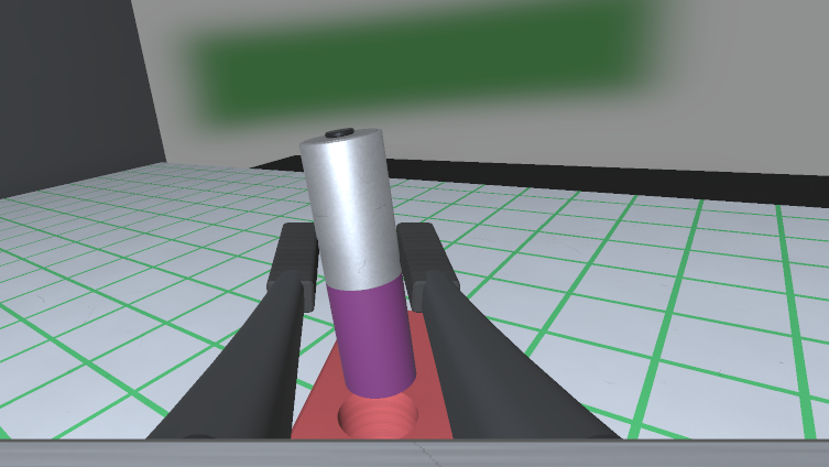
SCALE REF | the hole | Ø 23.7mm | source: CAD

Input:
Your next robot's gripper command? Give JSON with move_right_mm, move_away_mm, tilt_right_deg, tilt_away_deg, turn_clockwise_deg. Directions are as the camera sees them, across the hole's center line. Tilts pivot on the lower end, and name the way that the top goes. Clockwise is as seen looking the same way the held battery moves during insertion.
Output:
{"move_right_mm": -1.8, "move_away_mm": -2.8, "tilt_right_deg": 4, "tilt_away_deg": -2, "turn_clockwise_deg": 0}
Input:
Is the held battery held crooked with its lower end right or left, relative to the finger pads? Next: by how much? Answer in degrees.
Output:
10° right
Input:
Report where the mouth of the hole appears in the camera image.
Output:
(377, 413)
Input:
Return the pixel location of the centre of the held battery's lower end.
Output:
(380, 376)
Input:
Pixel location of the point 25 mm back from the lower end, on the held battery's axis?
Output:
(367, 299)
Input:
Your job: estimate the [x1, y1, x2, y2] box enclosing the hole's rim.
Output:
[337, 388, 418, 443]
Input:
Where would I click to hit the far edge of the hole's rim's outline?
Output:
(375, 388)
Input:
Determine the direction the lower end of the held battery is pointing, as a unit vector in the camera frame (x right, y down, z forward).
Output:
[0.17, 0.94, 0.29]
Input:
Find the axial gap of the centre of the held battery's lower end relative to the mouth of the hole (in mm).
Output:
10.7
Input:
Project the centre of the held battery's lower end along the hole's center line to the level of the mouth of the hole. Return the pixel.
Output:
(383, 406)
